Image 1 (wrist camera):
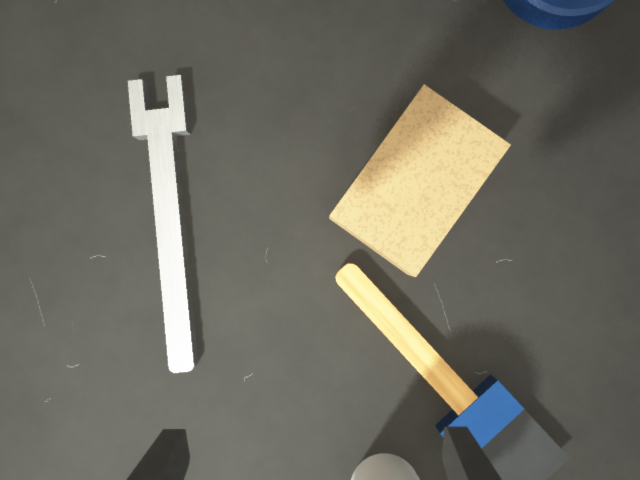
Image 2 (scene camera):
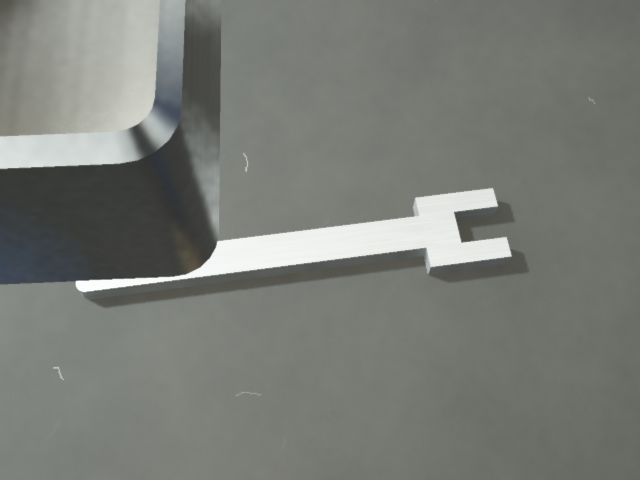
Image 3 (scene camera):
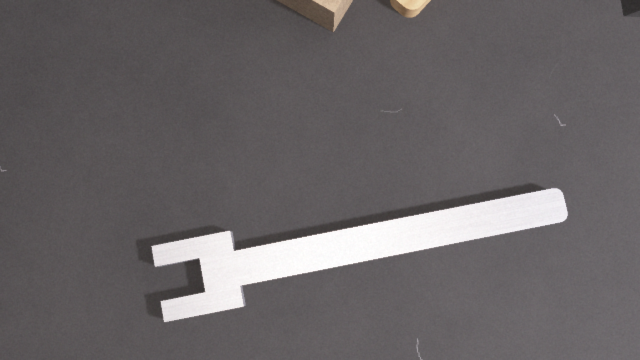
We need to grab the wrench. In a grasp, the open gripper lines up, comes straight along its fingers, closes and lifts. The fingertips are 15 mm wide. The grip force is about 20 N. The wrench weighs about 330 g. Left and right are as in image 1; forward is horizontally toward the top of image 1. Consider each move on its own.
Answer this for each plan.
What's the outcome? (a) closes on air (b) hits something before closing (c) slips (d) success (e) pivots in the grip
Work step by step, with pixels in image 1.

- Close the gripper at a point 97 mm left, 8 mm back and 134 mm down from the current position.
Open fingertips: (115, 358) and (243, 356)
Their height above the table: 17 mm
Way in: clear.
Between the pads: nothing. They close 4 mm short of it.
Answer: a

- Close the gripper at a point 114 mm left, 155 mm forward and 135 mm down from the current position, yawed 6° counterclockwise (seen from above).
Open fingertips: (95, 129) and (219, 112)
Their height above the table: 15 mm
Way in: clear.
Between the pads: nothing. They close 3 mm short of it.
Answer: a

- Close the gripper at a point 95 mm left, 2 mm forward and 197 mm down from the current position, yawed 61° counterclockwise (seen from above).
Open fingertips: (185, 372) and (234, 279)
Their height above the table: -47 mm
Way in: a finger hits the table at (247, 298).
Answer: b
